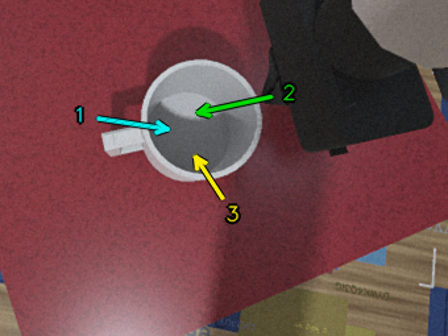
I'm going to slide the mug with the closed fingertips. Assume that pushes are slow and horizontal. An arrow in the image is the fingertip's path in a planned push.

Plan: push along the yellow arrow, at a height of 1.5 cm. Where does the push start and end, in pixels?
From [222, 198] to [195, 157]

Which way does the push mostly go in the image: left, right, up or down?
up

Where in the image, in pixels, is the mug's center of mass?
[184, 130]

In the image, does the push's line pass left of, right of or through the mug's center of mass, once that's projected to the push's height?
Through it

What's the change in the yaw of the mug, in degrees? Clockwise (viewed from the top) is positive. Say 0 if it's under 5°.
0
